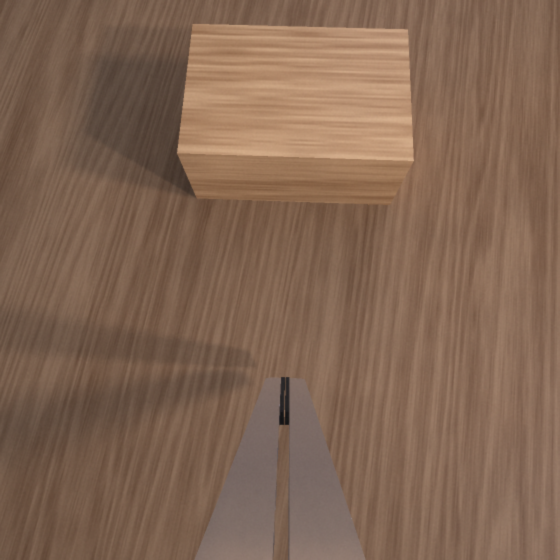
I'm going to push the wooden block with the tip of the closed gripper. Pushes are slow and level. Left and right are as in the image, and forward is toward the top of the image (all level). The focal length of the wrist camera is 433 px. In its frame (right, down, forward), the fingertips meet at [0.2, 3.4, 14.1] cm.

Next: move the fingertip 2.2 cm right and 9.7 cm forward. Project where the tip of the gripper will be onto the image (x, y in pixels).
[342, 124]

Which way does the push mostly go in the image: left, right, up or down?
up

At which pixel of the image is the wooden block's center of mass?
[296, 118]

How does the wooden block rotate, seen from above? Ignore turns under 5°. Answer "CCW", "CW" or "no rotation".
CCW

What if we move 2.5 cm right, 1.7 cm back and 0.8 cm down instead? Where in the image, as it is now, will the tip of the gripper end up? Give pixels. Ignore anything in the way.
[361, 437]
